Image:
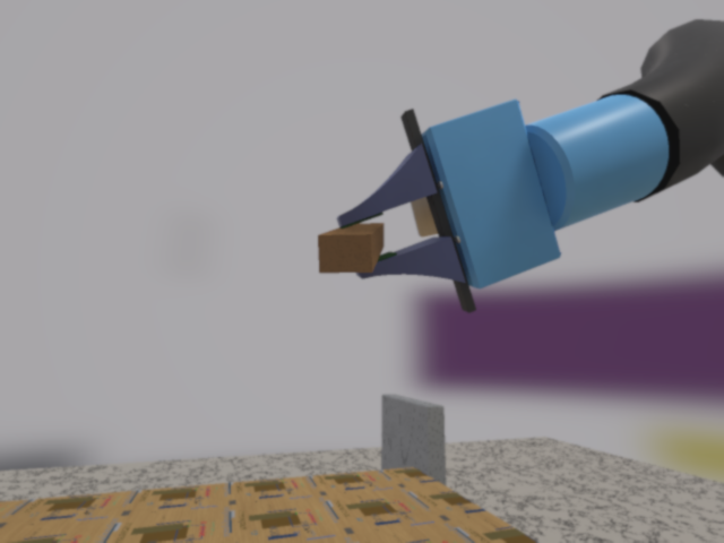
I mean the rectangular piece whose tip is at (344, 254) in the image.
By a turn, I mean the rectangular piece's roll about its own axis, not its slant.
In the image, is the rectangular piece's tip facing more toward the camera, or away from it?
Toward

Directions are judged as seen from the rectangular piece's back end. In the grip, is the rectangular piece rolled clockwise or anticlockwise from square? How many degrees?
18° anticlockwise
